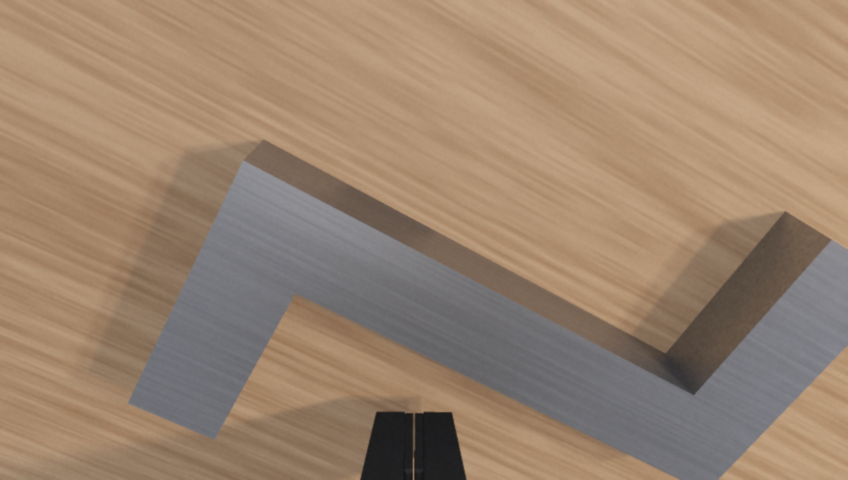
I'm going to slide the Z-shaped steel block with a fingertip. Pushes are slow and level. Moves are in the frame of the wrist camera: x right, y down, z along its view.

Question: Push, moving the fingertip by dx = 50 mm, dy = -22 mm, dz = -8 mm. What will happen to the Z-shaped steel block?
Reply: It slides, and turns counterclockwise by about 20° (seen from above).

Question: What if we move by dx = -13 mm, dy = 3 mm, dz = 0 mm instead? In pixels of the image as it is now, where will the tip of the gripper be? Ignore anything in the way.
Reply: (352, 457)

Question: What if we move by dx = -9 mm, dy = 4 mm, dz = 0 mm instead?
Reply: (374, 457)
